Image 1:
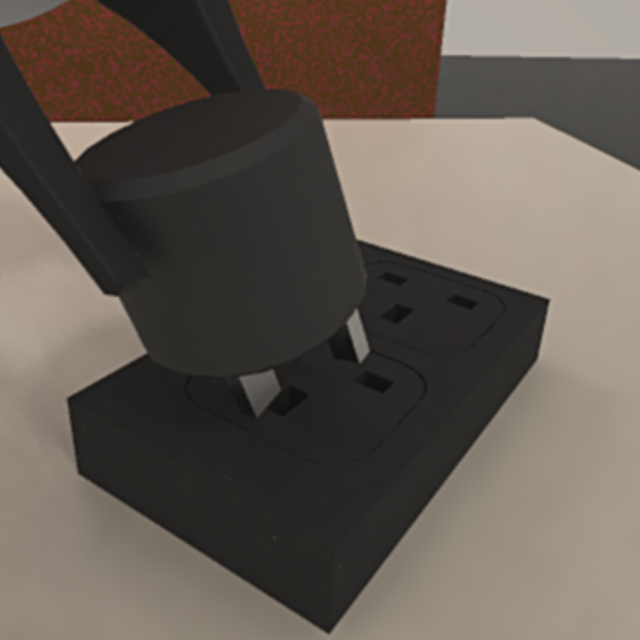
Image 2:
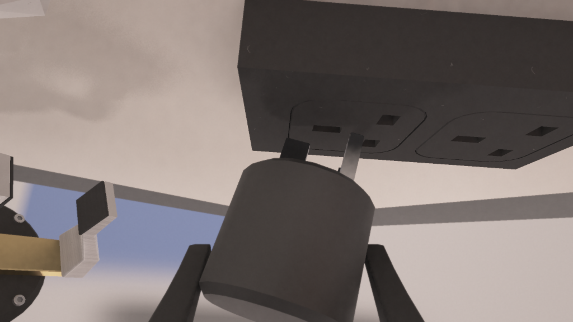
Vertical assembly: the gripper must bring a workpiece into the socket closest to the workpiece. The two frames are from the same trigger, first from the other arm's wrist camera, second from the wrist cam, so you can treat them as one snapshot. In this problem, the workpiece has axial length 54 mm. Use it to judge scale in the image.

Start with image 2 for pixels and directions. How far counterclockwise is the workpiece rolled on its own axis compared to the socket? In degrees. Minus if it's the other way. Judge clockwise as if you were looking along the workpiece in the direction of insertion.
2
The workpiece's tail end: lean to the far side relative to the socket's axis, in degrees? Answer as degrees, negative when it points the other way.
-14
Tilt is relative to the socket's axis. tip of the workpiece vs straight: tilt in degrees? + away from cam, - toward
+14°
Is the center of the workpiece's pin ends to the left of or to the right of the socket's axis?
left
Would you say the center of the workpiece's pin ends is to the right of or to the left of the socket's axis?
left
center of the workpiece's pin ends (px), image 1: [283, 378]
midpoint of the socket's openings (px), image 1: [308, 383]
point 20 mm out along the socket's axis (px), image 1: [311, 303]
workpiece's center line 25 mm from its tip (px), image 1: [243, 275]
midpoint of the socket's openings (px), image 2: [349, 130]
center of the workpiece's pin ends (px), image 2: [320, 148]
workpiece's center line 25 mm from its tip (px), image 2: [300, 218]
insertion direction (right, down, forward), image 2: [0.06, -0.96, 0.28]
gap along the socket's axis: 6.8 mm
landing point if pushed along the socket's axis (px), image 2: [321, 129]
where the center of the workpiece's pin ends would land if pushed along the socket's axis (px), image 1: [283, 405]
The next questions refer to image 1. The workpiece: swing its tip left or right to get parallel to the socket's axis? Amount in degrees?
left, 18°
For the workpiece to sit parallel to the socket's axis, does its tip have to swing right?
no
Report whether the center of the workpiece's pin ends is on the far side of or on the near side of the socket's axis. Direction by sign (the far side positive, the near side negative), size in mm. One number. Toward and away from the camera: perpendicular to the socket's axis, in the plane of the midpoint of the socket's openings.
-7.9
